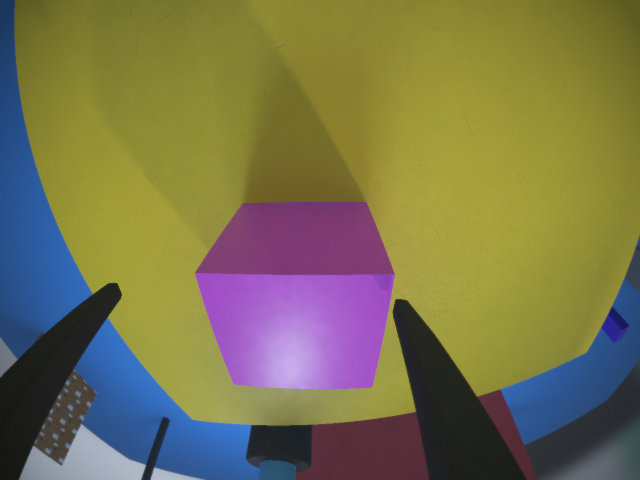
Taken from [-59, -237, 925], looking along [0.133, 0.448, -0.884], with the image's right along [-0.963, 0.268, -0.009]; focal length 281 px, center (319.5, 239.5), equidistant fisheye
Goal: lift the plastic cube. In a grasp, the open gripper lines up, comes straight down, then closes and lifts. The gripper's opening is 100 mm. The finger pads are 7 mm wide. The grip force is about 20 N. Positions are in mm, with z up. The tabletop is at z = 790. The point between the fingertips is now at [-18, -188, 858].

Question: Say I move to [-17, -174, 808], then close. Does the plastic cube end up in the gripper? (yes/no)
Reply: yes

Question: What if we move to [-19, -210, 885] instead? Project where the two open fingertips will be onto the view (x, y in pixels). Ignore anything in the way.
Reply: [42, 281] and [413, 313]
